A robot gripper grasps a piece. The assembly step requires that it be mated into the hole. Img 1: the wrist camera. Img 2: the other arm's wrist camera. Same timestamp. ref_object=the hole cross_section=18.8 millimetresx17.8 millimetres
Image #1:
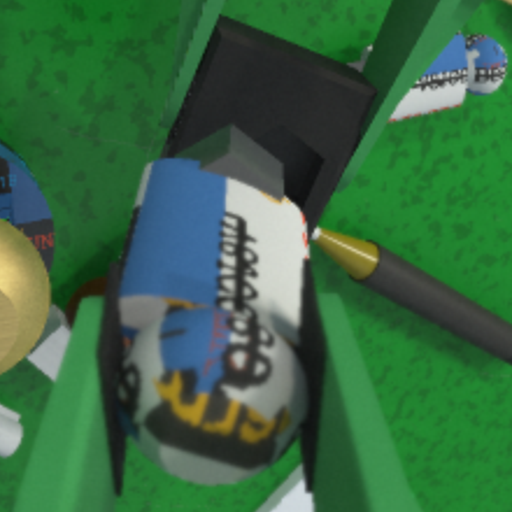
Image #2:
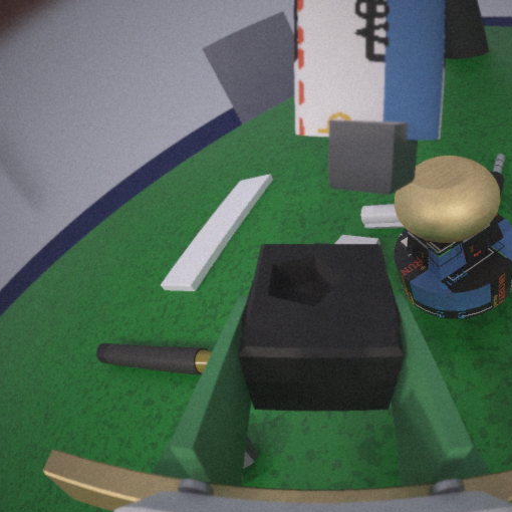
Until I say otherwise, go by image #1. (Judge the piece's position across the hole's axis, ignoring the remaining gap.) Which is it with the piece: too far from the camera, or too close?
Too close to the camera, 10.8 mm.

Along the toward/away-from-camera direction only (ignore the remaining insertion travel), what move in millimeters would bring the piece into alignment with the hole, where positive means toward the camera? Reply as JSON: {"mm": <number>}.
{"mm": -10.8}

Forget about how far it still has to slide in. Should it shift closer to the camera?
No

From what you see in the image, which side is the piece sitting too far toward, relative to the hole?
The left

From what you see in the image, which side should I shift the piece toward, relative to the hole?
The right

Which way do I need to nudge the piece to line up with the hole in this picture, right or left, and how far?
Right, 8.9 mm

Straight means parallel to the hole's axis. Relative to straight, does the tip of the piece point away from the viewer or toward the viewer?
toward

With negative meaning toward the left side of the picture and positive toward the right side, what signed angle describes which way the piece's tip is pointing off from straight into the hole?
+5°

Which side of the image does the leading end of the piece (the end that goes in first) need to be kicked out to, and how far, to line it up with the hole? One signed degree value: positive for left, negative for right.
5°
